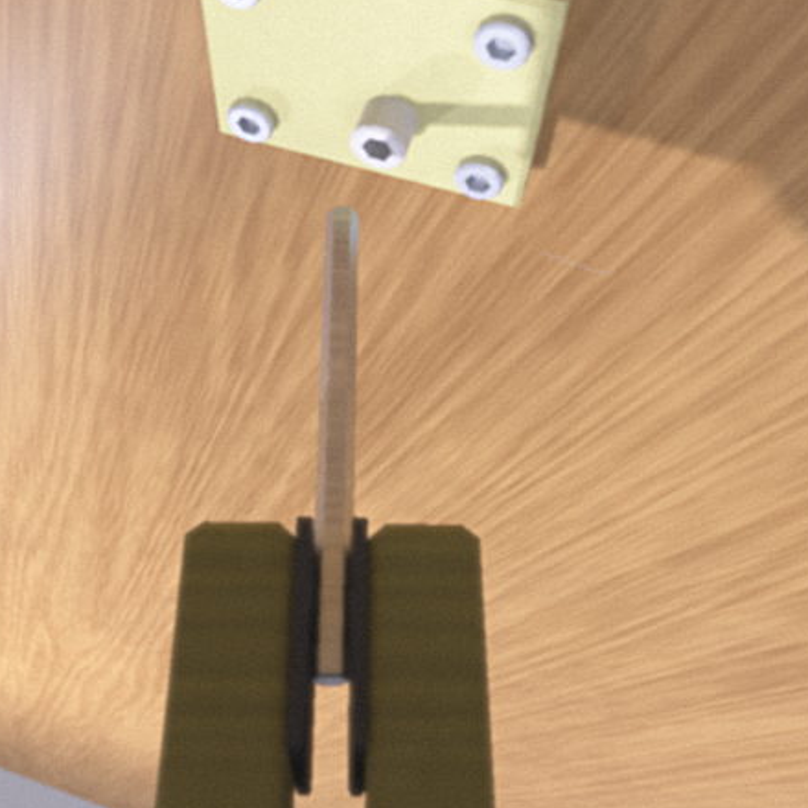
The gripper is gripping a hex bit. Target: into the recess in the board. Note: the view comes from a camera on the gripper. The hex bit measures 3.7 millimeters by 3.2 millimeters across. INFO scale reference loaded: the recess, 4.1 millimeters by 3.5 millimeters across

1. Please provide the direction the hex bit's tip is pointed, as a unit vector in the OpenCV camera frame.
[0.01, -0.84, 0.54]
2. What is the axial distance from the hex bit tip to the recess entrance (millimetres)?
10.5 mm
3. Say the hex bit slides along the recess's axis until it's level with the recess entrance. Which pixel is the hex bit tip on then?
[370, 147]
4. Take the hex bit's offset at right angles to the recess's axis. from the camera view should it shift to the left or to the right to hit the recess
to the right
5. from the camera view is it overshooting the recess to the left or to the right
to the left
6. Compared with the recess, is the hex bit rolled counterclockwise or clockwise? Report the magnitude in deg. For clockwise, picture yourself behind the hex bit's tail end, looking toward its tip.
Counterclockwise, 1.0 degrees
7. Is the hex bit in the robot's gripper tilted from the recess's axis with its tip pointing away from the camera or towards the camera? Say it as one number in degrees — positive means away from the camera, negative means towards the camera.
7.4
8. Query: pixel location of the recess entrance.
[377, 149]
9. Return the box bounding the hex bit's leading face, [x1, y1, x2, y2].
[326, 204, 357, 224]
